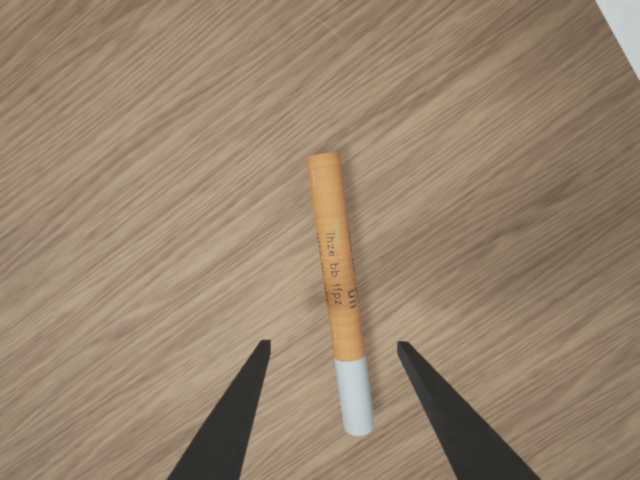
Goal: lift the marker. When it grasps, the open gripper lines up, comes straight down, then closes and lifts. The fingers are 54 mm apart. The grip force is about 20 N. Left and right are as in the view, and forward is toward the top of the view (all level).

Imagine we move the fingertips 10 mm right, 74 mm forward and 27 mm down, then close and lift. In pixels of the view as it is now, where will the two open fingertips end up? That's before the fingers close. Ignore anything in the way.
[295, 172] and [408, 174]

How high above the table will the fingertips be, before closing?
7 mm

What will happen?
It's held firmly, and lifts cleanly.
